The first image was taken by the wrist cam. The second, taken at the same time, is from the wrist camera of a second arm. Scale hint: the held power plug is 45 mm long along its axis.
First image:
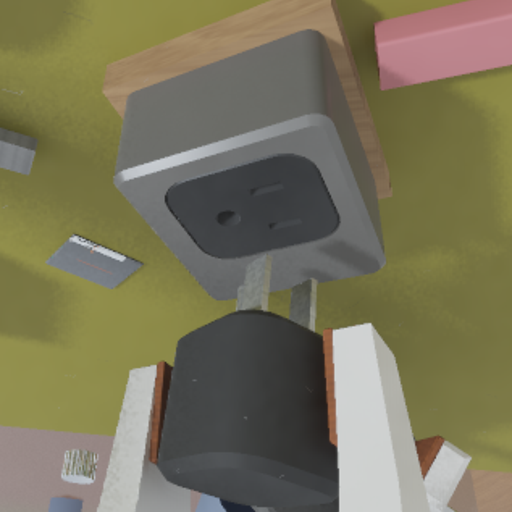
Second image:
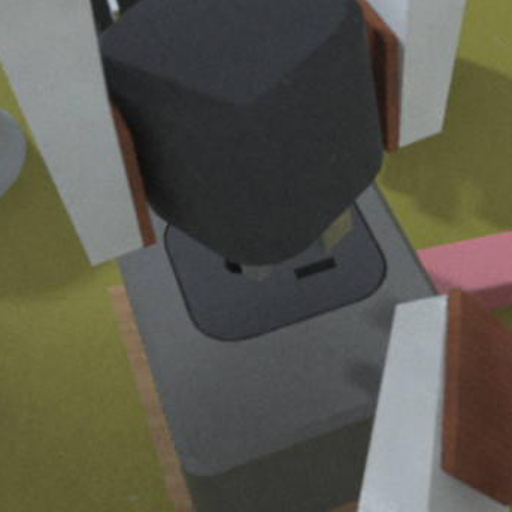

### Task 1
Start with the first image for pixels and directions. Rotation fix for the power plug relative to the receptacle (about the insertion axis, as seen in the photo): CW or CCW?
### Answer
CW

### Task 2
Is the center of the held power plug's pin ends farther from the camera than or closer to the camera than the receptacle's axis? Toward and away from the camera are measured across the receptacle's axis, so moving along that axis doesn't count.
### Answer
farther

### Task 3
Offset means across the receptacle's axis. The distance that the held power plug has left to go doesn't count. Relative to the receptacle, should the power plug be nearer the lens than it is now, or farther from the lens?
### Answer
Nearer

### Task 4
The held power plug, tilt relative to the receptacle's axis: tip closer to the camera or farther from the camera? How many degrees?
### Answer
2 degrees closer

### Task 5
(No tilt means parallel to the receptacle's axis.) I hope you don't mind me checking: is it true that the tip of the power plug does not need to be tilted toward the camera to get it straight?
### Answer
Yes

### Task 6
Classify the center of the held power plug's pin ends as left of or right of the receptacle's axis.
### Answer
right

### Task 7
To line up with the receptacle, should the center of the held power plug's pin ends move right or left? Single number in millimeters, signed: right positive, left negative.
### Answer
-2.8

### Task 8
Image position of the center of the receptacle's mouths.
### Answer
(253, 212)

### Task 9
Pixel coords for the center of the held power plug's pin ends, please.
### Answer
(266, 279)

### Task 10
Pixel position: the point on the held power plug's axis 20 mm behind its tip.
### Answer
(258, 363)

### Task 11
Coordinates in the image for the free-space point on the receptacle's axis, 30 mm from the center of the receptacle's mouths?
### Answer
(252, 335)

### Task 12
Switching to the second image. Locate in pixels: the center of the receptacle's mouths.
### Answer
(273, 250)

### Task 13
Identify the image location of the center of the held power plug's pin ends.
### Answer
(284, 243)

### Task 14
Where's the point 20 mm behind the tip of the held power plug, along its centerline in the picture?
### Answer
(260, 157)

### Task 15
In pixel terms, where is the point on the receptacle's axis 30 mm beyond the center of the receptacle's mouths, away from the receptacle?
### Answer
(257, 121)

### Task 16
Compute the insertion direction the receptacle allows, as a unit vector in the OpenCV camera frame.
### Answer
[0.01, 0.70, 0.71]

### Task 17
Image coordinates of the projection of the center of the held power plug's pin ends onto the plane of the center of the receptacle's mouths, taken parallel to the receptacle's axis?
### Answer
(289, 290)

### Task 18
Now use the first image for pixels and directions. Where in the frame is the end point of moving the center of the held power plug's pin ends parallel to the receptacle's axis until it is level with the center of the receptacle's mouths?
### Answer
(265, 235)

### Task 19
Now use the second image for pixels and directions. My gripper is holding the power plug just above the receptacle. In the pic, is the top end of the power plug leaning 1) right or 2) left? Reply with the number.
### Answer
2
